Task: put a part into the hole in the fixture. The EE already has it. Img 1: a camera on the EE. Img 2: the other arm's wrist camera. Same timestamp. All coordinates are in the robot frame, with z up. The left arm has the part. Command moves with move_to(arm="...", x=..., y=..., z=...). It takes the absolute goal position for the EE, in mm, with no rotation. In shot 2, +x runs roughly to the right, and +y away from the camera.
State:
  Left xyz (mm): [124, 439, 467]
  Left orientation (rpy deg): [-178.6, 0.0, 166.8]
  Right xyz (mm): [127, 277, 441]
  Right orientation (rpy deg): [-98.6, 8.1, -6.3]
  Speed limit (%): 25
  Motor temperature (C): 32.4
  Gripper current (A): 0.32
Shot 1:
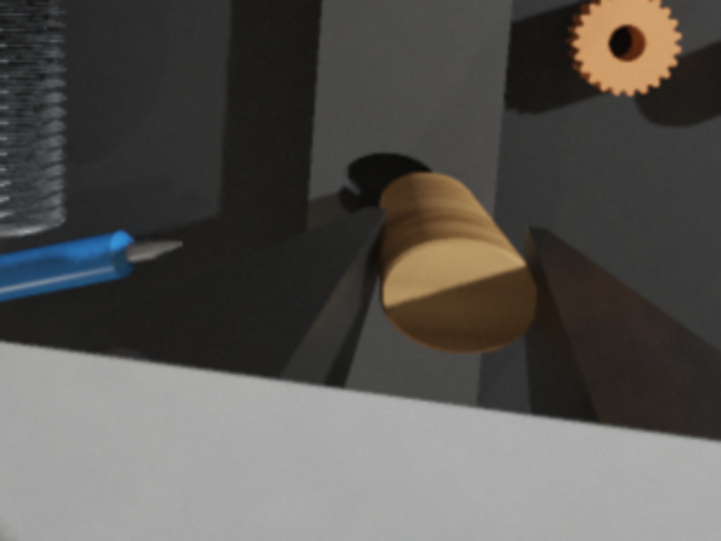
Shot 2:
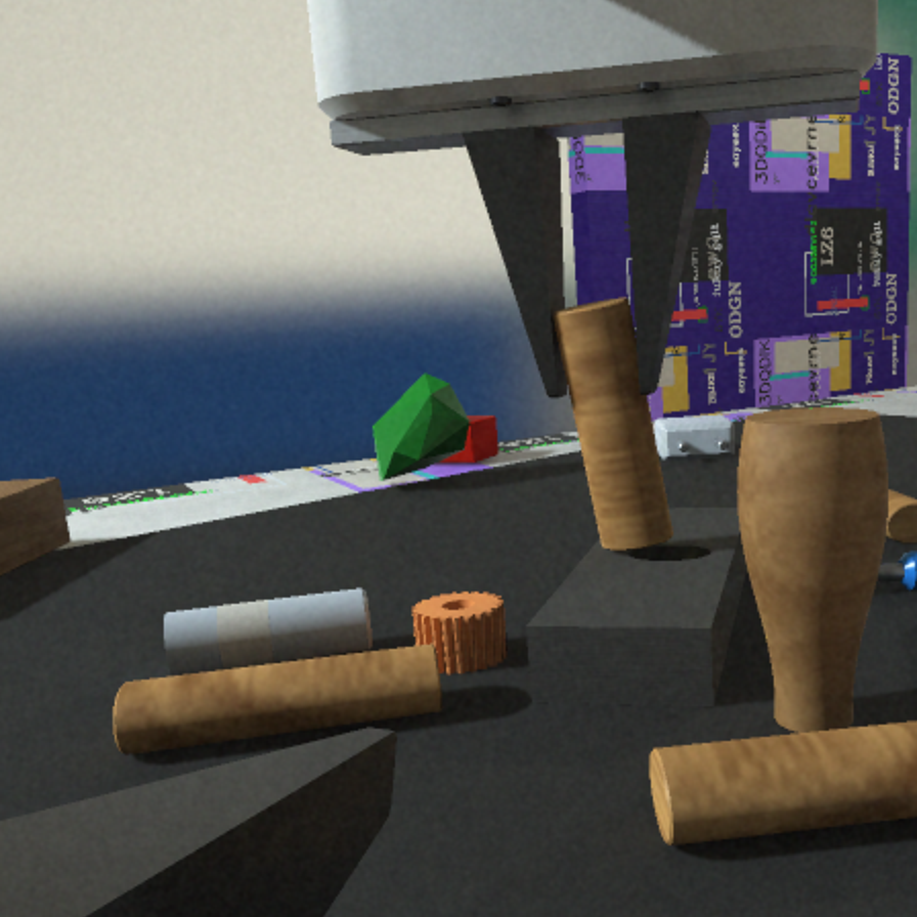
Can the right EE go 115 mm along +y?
move_to(arm="right", x=127, y=392, z=441)
